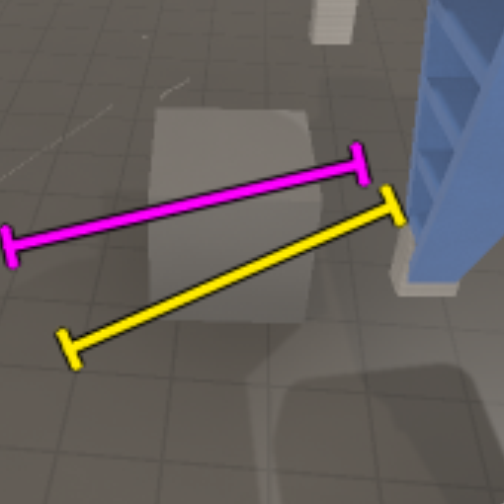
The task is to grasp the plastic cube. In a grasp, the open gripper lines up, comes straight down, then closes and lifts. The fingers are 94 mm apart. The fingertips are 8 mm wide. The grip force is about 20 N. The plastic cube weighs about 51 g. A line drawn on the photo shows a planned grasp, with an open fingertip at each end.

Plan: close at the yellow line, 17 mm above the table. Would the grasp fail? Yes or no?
Yes
